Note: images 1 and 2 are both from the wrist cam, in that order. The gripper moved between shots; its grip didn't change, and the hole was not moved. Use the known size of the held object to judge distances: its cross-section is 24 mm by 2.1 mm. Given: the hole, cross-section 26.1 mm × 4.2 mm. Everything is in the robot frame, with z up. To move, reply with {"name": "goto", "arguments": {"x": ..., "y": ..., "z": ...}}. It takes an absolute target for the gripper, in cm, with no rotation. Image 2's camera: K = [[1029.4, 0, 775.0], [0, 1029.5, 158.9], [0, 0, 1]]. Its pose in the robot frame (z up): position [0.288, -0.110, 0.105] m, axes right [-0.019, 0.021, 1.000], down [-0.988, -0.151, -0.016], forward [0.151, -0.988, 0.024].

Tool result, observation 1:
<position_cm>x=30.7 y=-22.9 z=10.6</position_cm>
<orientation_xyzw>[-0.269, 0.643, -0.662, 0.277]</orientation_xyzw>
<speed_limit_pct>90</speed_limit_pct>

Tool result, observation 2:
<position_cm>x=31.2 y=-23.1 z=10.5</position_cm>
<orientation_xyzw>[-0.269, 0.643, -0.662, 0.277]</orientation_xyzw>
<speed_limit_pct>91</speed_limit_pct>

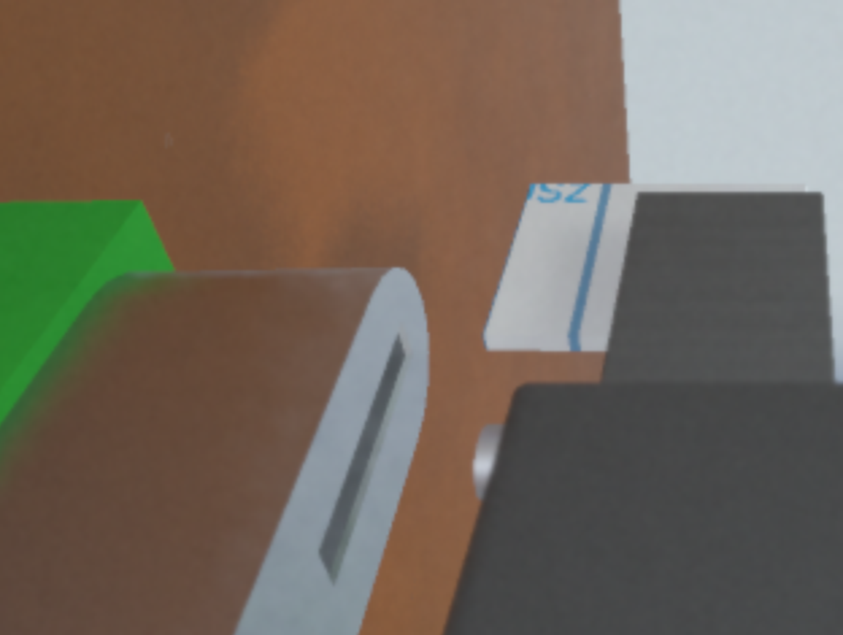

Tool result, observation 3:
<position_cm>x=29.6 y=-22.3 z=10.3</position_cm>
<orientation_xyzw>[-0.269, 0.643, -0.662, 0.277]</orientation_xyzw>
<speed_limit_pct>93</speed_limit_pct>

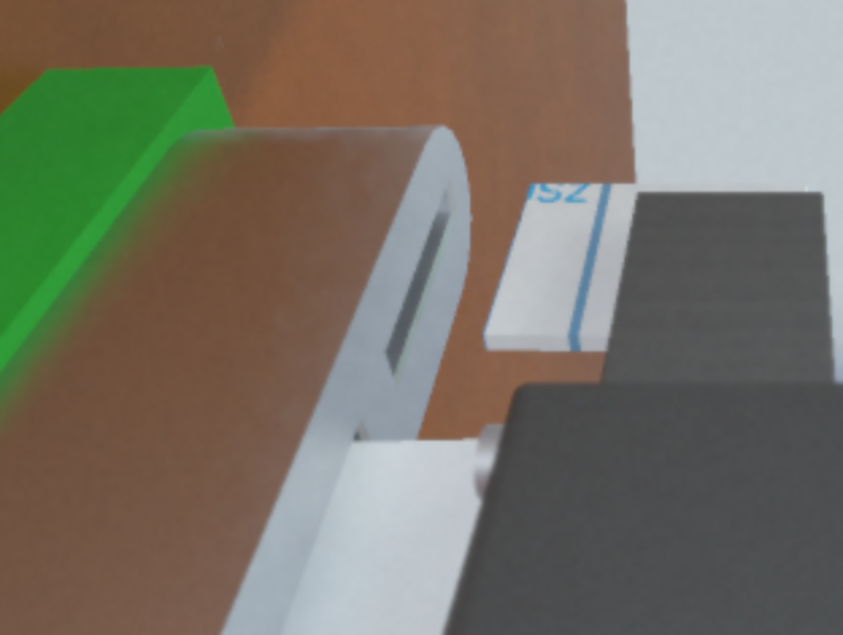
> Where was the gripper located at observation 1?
x=30.7 y=-22.9 z=10.6
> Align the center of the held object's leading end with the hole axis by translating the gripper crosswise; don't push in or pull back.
{"name": "goto", "arguments": {"x": 29.5, "y": -22.3, "z": 10.3}}
